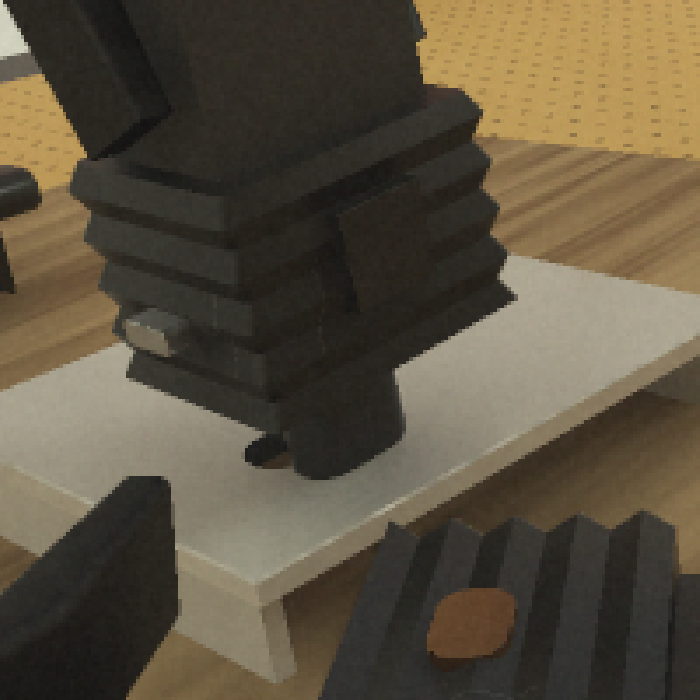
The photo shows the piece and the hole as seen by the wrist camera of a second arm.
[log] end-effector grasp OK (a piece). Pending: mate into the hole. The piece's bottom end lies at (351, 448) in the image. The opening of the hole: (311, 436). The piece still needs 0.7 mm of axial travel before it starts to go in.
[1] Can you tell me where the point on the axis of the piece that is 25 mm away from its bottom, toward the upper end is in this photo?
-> (307, 270)

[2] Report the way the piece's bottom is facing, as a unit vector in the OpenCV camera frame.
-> [0.14, 0.88, 0.45]

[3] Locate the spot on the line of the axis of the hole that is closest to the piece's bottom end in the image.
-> (310, 431)

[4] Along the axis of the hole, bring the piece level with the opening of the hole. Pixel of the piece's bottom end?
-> (352, 453)

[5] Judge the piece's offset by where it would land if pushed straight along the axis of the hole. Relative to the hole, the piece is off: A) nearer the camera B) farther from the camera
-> A

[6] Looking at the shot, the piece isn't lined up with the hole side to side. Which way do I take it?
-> Left

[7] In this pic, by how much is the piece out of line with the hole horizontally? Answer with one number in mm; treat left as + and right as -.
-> -4.7 mm

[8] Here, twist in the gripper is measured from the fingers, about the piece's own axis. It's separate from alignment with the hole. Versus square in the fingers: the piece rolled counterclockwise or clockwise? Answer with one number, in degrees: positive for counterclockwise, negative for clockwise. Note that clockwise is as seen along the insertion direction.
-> 0

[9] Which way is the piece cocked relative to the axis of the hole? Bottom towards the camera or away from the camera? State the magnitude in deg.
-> 3 degrees away

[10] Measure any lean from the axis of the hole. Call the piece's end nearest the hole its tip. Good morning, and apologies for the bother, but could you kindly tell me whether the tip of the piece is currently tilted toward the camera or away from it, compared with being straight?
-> Away

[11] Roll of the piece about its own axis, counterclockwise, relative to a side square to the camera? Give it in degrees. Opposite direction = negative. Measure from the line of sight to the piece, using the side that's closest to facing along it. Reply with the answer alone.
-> 34
